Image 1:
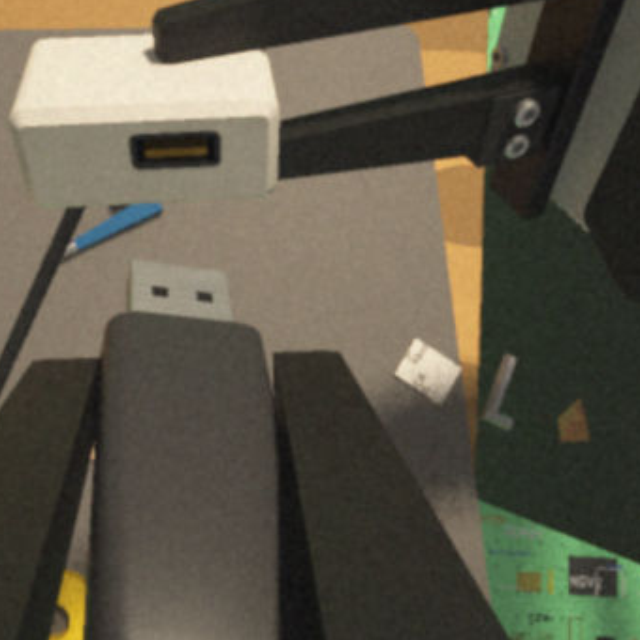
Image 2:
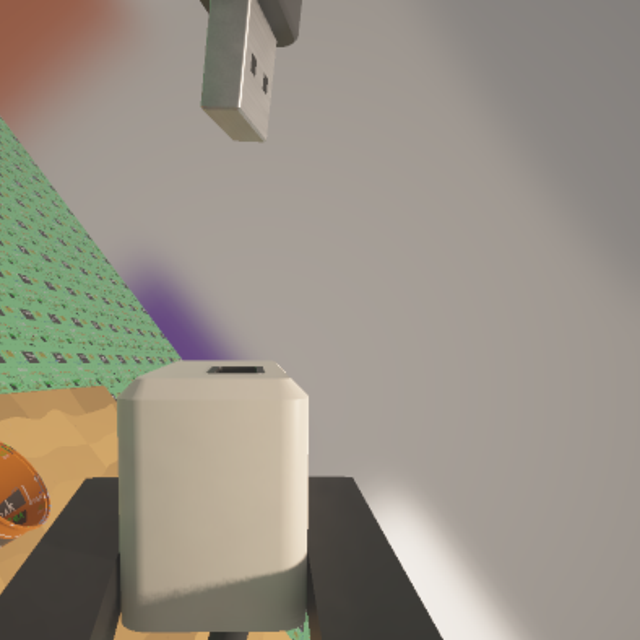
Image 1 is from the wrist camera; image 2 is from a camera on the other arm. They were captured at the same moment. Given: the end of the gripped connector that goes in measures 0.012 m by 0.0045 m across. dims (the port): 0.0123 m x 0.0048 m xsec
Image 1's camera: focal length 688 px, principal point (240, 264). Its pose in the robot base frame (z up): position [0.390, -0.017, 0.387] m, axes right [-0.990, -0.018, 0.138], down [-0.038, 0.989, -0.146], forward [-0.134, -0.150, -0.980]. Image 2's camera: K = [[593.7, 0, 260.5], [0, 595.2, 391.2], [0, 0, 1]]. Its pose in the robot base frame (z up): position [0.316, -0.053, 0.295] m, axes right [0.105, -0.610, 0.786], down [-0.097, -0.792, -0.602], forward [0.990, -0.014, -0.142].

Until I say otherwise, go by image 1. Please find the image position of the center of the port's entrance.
(175, 150)

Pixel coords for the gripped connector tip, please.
(176, 278)

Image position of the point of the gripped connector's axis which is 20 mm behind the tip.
(185, 400)

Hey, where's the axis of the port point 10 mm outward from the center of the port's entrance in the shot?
(176, 190)

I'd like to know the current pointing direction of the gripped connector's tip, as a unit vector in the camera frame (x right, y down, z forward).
[-0.12, -0.61, 0.79]

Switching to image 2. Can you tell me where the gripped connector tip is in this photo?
(235, 127)

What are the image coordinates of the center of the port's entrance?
(236, 369)

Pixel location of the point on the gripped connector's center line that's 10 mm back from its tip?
(244, 34)

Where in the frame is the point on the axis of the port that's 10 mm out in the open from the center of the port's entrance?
(236, 285)

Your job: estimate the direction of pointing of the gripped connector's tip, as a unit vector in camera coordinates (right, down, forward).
[-0.11, 0.98, 0.14]

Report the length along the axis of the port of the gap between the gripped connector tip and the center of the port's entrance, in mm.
28.0 mm

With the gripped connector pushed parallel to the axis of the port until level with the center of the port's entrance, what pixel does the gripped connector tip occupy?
(235, 369)

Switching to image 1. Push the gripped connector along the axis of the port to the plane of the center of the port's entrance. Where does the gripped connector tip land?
(175, 151)

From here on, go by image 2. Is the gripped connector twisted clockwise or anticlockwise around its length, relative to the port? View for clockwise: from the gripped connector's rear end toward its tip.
Clockwise

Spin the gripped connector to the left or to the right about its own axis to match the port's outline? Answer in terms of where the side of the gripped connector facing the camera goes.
Right

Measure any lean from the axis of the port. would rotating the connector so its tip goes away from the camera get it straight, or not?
no

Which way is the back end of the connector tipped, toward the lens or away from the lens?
Toward the lens

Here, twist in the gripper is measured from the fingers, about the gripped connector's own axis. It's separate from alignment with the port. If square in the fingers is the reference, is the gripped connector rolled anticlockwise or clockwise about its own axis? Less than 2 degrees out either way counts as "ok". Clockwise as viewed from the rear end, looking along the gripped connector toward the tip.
Clockwise

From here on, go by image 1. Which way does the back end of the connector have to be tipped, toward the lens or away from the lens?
Away from the lens

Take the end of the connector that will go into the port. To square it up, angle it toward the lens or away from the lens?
Toward the lens
